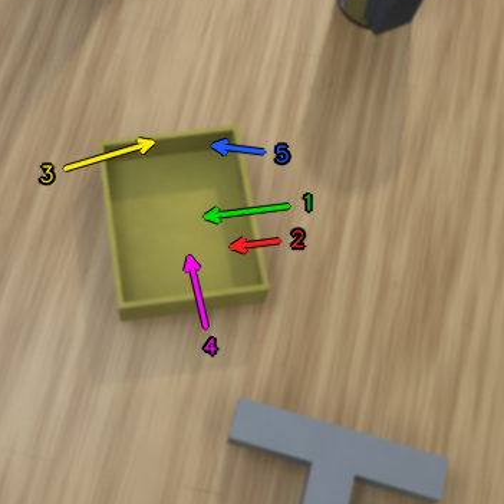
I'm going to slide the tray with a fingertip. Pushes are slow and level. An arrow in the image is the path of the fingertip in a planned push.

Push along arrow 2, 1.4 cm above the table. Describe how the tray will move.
It slides, and turns clockwise by about 10° (seen from above).
